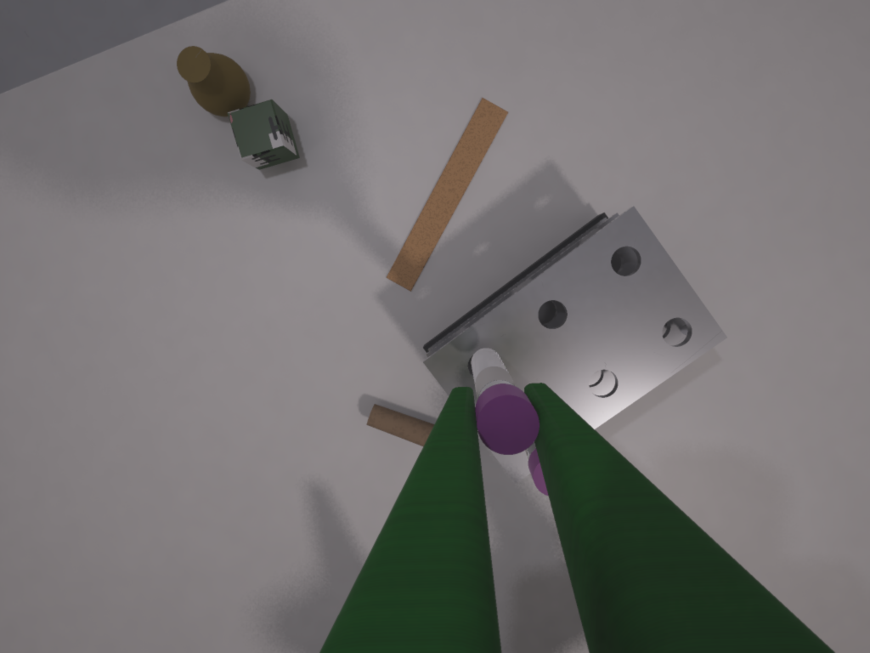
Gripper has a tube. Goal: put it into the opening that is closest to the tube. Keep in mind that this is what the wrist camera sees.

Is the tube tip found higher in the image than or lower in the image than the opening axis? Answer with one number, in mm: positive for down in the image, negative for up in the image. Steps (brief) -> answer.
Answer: Tip at [485, 362], opening at [482, 366]
Gap along the axis ≈ 13.6 mm
Pushed straight in, it lands at [483, 356]
Its miss has a component of 9.5 px up in the image
Scale that way ≈ 2.2 px/mm
Offset = 9.5 / 2.2 = 4.3 mm
Answer: -4.3

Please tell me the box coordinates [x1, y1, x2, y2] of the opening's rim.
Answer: [467, 352, 496, 380]

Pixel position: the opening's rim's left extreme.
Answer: [467, 365]

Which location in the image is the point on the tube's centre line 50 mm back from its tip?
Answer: [496, 392]

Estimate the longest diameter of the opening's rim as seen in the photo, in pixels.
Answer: 29 px

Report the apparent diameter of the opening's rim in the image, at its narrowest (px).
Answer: 28 px

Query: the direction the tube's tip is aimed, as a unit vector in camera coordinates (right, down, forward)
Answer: [0.05, -0.11, 0.99]

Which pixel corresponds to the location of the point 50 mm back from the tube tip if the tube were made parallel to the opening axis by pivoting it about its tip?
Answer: [496, 392]
